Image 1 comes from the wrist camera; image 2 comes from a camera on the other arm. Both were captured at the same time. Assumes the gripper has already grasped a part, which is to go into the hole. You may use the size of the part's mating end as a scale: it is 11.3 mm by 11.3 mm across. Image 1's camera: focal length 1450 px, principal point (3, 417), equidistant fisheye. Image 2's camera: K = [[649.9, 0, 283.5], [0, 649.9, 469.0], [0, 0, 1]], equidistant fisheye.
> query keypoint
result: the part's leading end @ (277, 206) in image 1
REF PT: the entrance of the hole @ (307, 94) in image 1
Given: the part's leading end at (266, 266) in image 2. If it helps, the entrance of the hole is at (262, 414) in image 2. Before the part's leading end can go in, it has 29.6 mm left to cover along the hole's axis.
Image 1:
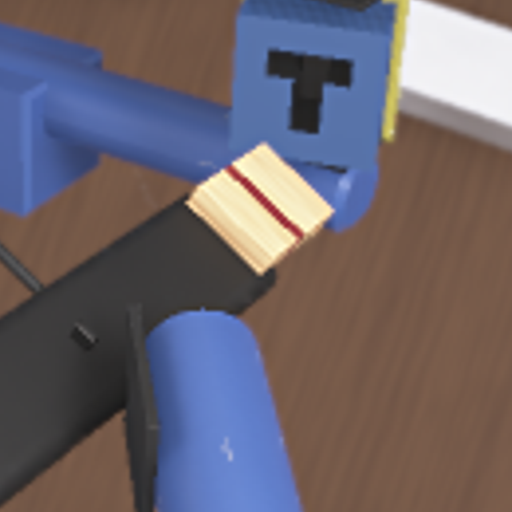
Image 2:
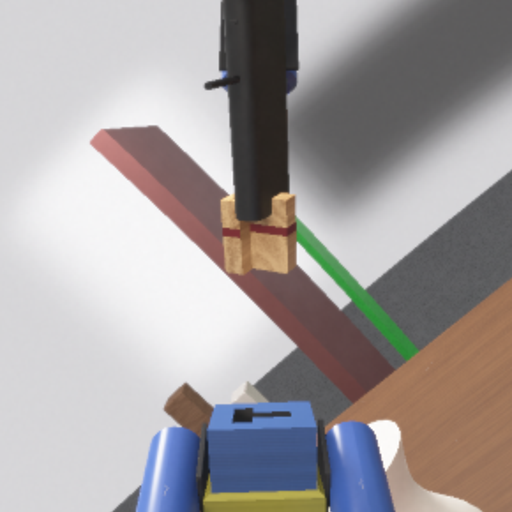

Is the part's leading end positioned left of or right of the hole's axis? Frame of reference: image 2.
right
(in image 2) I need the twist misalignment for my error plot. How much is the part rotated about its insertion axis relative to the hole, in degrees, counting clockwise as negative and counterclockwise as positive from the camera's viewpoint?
-28°
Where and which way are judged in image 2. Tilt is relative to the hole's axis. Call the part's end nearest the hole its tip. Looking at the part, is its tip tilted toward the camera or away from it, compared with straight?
away
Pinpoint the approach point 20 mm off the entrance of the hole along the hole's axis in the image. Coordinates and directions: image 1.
(285, 158)
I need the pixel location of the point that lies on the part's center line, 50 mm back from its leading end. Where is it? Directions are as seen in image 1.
(10, 401)
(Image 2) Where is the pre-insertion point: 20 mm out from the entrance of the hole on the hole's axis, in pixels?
(258, 315)
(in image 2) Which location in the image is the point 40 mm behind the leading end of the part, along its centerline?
(257, 58)
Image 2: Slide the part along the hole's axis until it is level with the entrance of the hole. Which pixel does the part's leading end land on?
(270, 413)
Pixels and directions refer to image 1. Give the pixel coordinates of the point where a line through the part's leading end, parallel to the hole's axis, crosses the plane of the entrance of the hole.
(310, 105)
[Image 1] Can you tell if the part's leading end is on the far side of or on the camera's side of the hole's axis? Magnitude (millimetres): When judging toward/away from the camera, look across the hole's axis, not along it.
far side, 1.5 mm
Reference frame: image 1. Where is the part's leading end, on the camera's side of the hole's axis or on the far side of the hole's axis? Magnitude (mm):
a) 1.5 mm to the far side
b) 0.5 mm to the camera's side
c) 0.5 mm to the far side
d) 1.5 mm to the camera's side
a
